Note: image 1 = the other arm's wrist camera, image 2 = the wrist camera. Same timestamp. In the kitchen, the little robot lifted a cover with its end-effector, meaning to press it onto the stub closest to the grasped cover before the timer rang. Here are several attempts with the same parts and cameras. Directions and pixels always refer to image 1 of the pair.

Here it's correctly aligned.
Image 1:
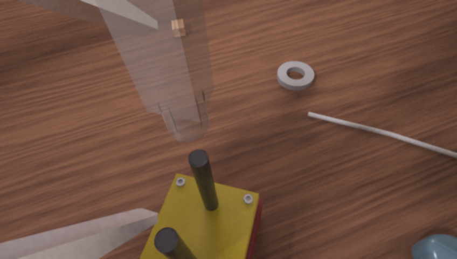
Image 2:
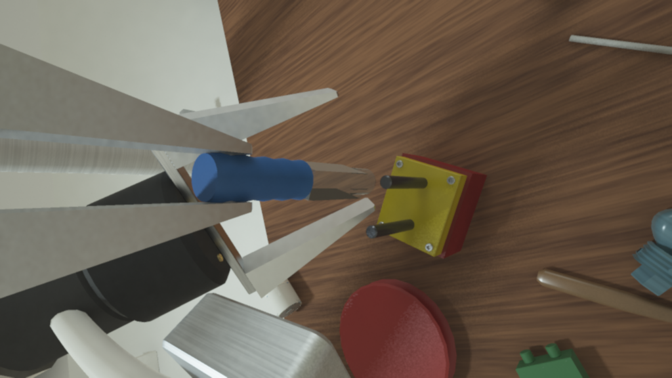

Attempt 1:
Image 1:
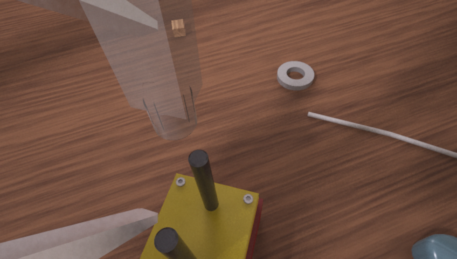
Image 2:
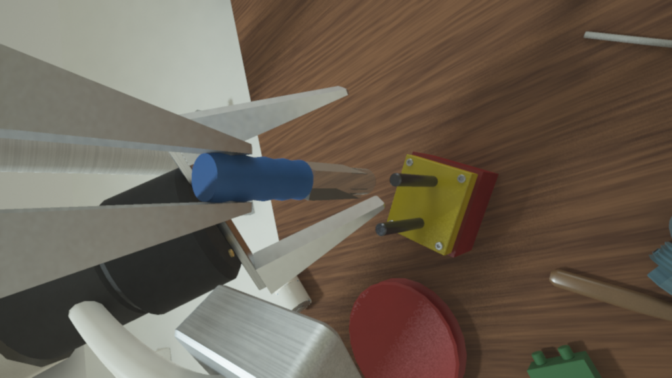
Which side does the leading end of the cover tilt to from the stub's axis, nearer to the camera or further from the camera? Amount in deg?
1° further
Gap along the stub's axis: 27 mm
